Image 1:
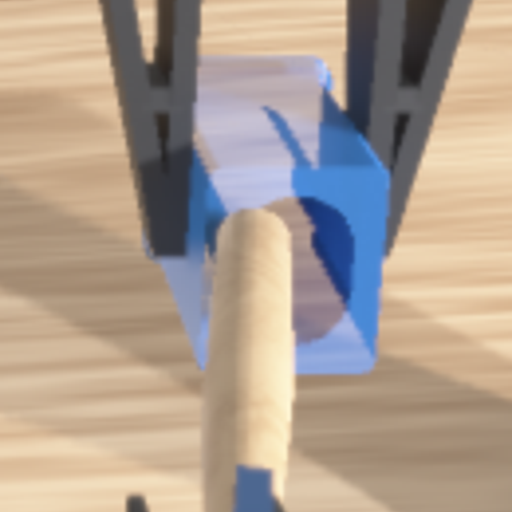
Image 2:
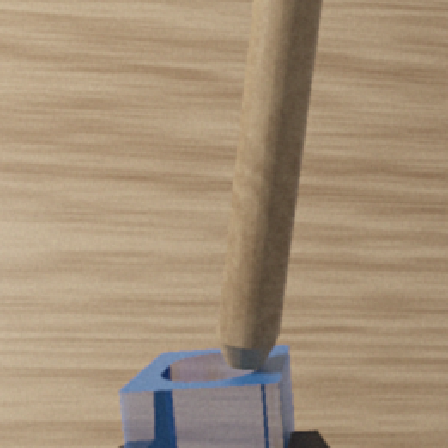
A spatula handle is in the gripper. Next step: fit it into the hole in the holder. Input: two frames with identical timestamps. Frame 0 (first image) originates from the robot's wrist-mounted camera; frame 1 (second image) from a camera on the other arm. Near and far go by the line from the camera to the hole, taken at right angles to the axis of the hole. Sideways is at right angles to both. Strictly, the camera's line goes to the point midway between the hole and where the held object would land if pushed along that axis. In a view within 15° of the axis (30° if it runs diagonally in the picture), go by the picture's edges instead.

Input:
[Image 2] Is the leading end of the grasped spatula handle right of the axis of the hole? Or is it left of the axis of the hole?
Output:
Right

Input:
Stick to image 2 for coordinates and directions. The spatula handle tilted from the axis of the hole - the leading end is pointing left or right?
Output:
Left

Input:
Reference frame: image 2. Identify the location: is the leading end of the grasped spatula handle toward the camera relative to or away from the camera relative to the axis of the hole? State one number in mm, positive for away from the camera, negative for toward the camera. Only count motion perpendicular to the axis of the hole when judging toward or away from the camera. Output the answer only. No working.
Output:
-4

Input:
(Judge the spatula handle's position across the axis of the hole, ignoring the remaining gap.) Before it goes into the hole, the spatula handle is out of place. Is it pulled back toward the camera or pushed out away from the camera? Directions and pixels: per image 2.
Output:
Pulled back

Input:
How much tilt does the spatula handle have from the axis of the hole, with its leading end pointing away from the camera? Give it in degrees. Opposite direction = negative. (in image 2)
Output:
7

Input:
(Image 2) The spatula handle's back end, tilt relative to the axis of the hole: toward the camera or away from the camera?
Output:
Toward
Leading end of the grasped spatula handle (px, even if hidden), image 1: [251, 253]
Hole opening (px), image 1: [292, 272]
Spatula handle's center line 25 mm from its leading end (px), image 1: [249, 323]
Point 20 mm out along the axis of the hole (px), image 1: [330, 344]
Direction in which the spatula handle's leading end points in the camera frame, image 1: [0.20, -0.20, 0.96]
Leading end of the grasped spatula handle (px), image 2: [245, 361]
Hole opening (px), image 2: [213, 365]
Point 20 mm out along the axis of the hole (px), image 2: [202, 230]
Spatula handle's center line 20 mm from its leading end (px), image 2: [262, 224]
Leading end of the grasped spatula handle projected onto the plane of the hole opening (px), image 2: [246, 368]
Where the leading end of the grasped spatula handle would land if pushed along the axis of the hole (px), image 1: [250, 250]

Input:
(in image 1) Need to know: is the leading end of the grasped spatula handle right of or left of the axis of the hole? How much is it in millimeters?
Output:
3 mm left

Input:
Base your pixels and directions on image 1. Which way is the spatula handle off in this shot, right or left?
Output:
It's off to the left.
